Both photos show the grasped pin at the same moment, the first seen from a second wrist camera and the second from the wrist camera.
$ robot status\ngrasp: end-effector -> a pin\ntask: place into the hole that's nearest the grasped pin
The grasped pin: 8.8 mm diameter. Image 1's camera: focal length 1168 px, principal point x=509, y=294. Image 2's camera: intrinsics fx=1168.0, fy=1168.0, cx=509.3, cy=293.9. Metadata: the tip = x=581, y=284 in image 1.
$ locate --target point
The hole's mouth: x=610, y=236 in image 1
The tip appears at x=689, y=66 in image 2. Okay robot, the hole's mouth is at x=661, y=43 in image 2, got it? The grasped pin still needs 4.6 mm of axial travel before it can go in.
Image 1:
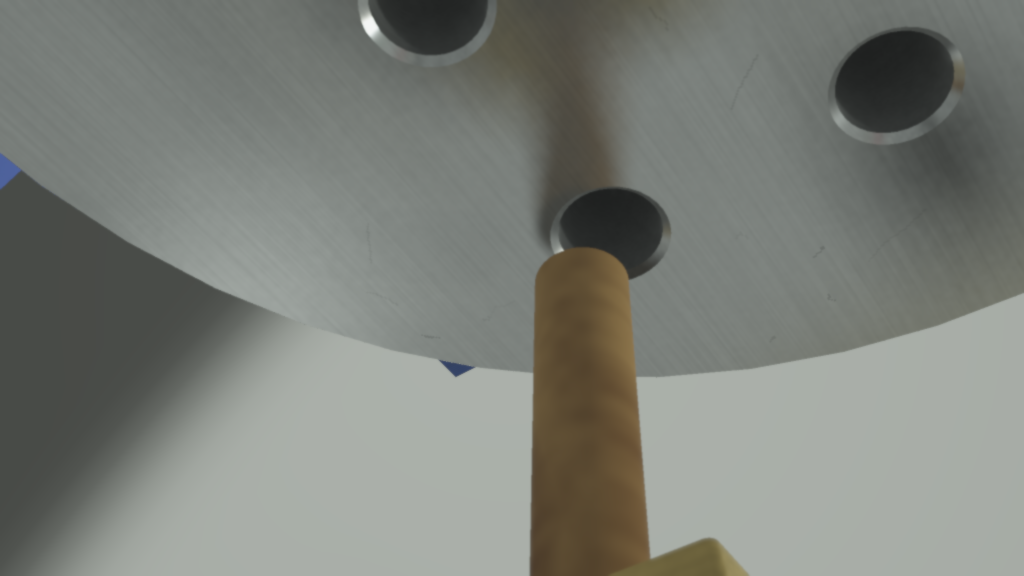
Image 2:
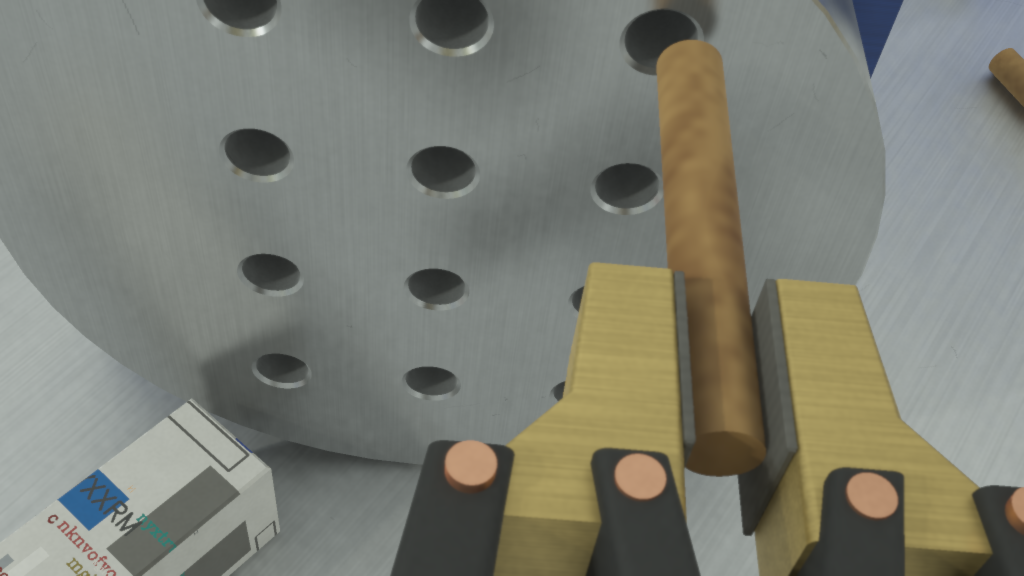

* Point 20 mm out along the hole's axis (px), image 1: x=619, y=383
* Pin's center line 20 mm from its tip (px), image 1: x=586, y=442
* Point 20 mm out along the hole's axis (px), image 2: x=667, y=145
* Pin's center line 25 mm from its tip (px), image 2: x=700, y=201
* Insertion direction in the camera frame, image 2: [0.04, -0.77, 0.63]
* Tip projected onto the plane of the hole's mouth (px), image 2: x=687, y=44
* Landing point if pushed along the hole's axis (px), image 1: x=580, y=254

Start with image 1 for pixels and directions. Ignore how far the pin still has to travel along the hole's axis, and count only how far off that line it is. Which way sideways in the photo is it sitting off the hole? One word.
left

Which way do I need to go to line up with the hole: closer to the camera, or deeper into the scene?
Closer to the camera.

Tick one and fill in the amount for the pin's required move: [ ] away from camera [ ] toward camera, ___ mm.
Toward camera, 2.0 mm

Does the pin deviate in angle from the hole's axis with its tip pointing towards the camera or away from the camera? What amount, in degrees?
0 deg

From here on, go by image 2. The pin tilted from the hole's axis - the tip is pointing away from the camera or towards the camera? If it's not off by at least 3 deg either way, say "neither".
neither
